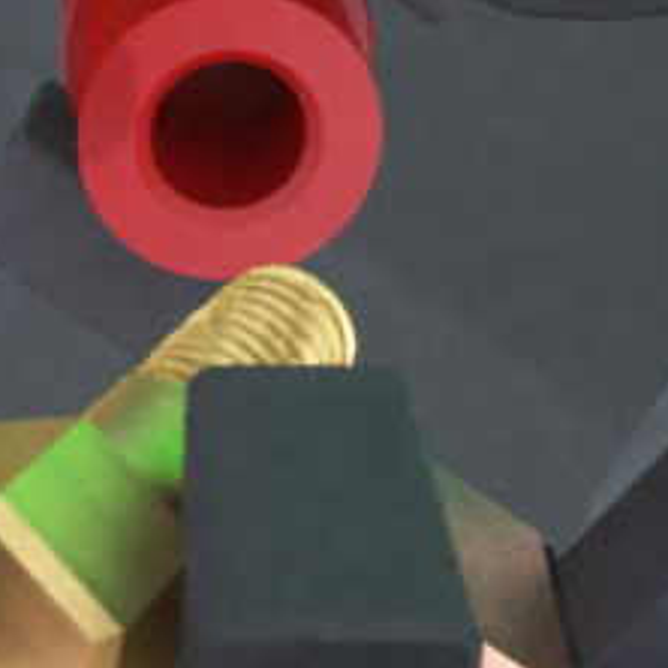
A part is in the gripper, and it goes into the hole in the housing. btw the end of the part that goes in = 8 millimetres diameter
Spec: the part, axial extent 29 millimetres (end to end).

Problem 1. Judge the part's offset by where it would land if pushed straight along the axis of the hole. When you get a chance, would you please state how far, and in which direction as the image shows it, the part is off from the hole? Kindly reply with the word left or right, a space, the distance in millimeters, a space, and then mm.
right 2 mm
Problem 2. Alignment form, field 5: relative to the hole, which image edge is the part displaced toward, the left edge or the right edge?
Right edge
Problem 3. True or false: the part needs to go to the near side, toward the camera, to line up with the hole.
True
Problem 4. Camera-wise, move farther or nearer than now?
Nearer
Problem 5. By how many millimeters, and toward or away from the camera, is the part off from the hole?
4 mm away from the camera.
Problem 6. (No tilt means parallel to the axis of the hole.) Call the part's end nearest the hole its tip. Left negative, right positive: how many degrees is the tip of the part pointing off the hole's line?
31°
